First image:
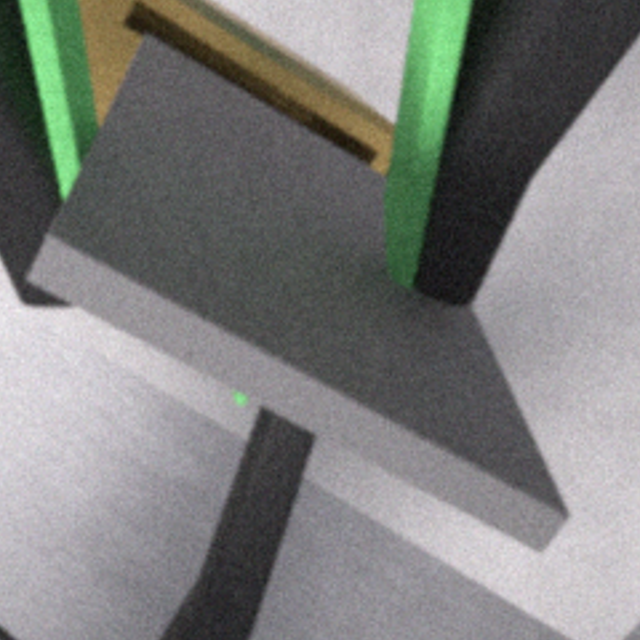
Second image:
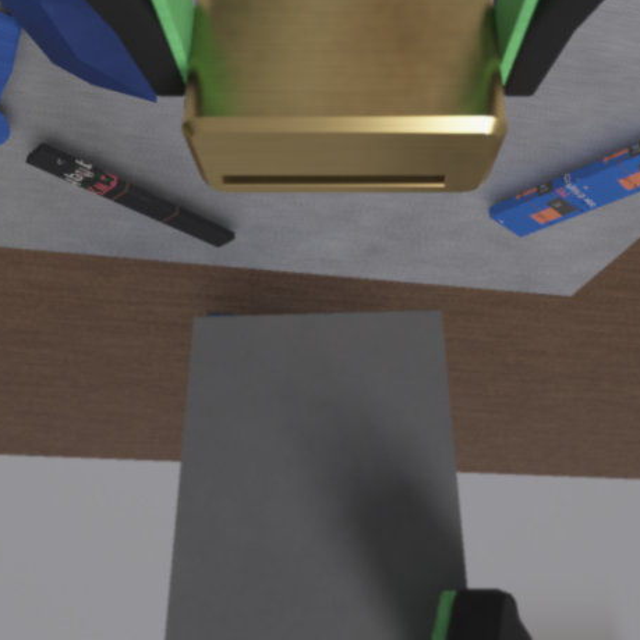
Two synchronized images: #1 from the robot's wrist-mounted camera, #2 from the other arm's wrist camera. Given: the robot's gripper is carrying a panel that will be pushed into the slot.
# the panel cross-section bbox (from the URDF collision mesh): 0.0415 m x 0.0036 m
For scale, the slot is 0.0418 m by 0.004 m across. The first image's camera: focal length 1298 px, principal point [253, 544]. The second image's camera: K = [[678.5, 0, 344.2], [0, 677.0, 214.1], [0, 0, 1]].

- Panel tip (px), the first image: [280, 129]
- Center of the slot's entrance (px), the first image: [254, 91]
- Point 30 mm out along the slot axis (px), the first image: [270, 118]
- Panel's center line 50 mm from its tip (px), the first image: [292, 236]
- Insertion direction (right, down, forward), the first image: [-0.07, -0.43, 0.90]
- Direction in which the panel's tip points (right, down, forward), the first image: [-0.01, -0.48, 0.87]
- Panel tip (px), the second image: [317, 316]
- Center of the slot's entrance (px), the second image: [332, 180]
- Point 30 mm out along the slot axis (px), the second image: [331, 339]
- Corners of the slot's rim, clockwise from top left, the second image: [219, 176], [446, 176], [443, 185], [222, 185]
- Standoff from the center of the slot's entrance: 26.3 mm
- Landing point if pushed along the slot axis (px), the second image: [320, 178]
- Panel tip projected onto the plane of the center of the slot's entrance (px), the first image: [265, 104]

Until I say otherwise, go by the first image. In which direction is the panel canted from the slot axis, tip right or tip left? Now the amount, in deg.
Right, 3.5°

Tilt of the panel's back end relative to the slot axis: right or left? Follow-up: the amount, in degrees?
Left, 3.5°

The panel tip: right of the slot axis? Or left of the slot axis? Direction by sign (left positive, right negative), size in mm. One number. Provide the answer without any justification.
-1.6

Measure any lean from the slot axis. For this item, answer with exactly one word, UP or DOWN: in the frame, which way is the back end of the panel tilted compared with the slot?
DOWN

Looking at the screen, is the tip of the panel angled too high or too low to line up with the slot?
Too high

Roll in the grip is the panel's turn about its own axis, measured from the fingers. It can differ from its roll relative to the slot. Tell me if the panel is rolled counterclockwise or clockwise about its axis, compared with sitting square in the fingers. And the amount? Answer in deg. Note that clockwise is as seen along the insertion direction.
Clockwise, 30.0°

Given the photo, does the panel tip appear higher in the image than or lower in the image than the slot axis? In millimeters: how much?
Lower, 2.0 mm

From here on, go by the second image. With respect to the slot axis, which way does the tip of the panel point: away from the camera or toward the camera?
Away

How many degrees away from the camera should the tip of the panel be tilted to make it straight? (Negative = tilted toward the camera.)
-4.9°

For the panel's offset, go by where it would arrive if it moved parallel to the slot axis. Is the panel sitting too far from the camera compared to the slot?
No

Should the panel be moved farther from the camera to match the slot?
Yes
